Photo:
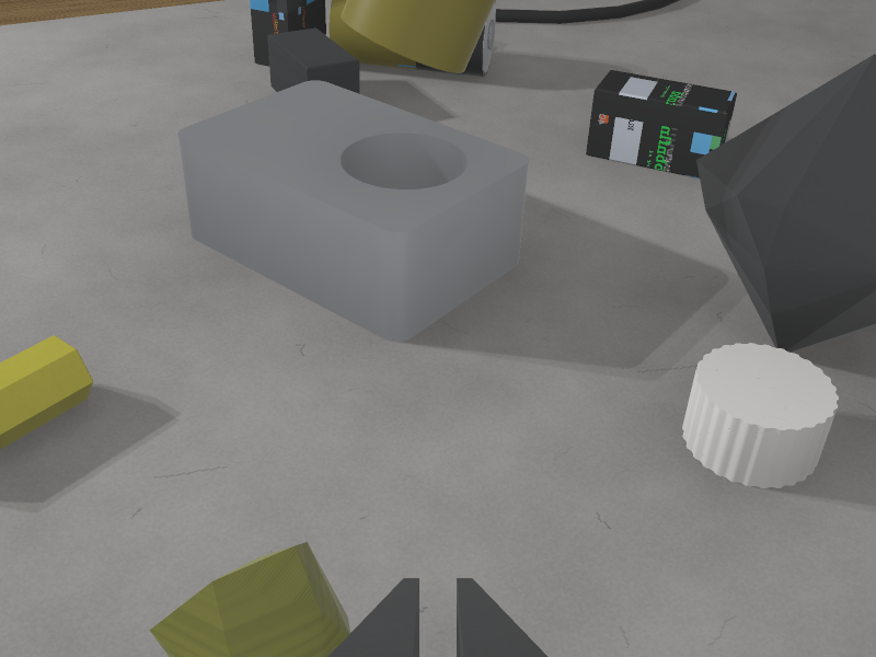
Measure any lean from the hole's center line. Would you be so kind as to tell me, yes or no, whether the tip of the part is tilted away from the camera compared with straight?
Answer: No

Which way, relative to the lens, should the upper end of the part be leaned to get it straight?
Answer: Toward the lens

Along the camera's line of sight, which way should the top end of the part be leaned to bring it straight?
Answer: Toward the camera

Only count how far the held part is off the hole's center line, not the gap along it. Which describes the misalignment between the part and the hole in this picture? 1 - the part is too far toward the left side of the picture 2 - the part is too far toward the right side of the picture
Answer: 1

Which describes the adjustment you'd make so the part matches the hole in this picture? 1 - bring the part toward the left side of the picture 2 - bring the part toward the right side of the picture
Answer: 2

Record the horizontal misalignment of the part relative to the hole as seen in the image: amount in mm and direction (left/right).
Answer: 0.7 mm left

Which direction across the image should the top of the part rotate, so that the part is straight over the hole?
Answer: Left

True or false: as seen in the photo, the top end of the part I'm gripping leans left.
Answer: False

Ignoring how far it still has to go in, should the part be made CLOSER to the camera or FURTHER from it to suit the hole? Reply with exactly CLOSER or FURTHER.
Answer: CLOSER

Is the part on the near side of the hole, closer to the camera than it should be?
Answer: No
